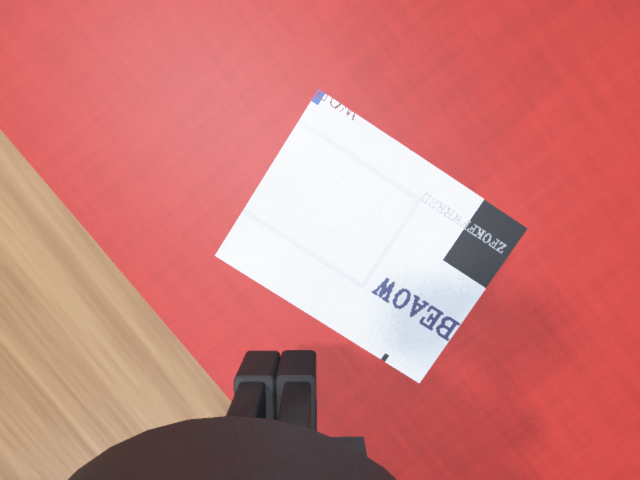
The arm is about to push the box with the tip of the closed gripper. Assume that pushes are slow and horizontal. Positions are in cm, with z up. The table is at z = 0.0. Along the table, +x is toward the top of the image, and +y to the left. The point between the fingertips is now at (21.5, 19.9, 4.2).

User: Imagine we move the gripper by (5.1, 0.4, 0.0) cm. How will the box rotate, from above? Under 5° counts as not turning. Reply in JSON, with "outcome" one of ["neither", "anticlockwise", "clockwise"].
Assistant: {"outcome": "clockwise"}

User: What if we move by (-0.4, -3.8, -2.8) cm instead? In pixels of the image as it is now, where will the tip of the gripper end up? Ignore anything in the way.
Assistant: (388, 364)
